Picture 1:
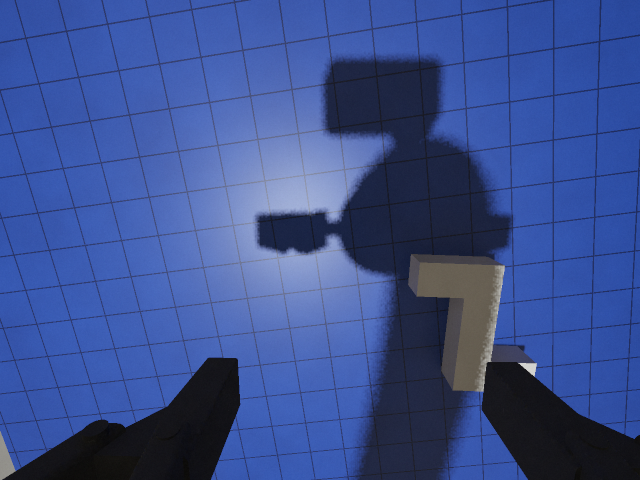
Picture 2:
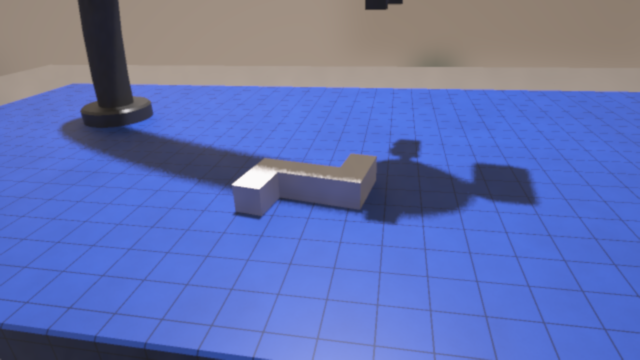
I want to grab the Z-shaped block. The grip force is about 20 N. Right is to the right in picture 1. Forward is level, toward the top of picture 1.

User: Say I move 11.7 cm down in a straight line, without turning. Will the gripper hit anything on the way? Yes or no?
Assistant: No
